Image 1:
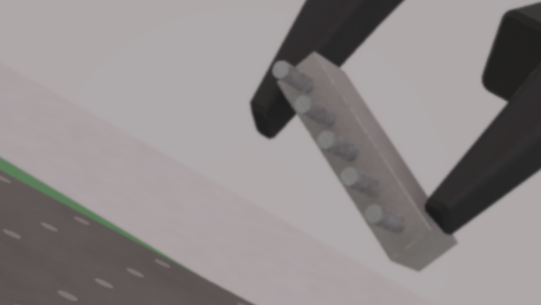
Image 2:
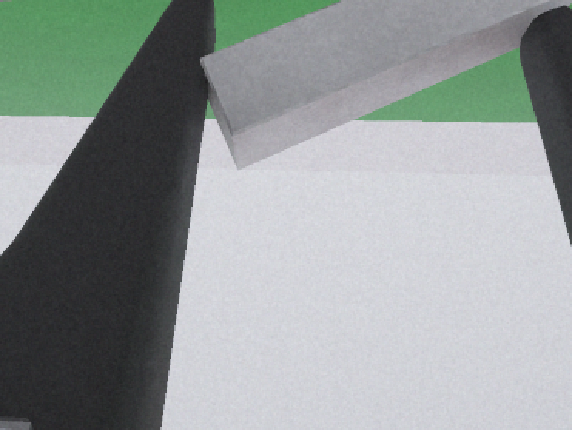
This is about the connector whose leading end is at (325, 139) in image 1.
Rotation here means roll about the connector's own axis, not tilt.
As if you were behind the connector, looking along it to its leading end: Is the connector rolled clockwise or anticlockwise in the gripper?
Anticlockwise

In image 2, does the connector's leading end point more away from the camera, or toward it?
Away
